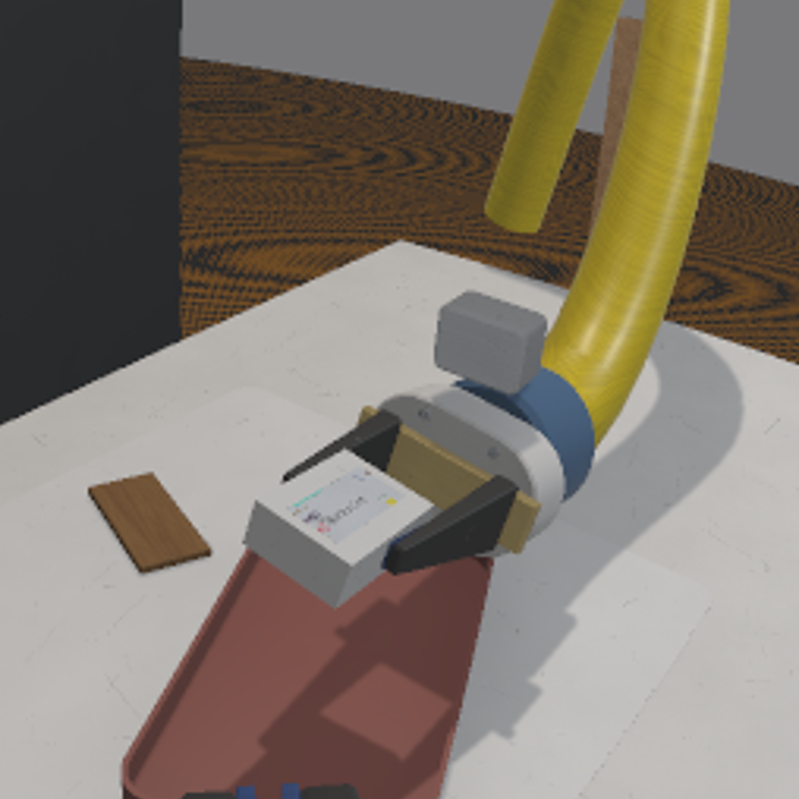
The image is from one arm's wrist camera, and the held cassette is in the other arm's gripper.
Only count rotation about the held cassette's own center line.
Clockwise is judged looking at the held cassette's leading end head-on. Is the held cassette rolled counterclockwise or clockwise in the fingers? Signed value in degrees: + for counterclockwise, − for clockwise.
-4
